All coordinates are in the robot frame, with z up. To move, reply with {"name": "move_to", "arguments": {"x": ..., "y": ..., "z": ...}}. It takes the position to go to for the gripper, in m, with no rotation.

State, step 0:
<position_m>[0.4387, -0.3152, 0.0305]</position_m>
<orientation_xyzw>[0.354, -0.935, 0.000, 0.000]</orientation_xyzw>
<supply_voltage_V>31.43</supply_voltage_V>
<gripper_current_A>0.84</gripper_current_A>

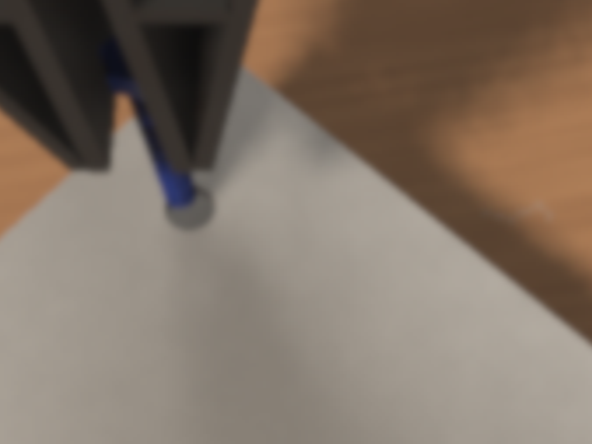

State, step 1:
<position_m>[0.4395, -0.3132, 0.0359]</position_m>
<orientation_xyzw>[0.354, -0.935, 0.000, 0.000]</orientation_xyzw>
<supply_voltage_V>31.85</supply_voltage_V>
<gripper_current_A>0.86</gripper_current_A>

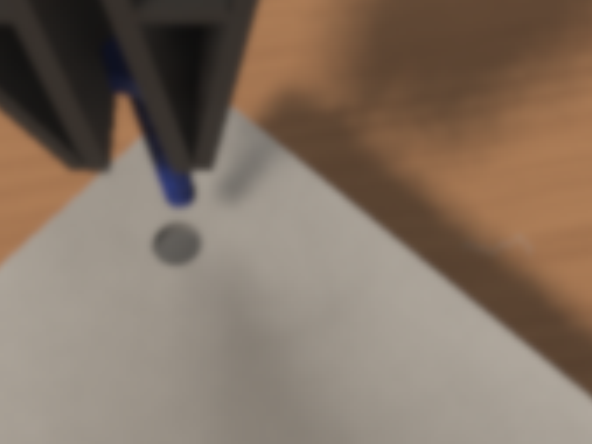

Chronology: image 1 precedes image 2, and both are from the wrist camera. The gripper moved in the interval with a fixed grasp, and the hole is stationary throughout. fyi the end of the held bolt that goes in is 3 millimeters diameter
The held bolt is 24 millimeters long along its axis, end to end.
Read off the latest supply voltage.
31.85 V
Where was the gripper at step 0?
[0.4387, -0.3152, 0.0305]
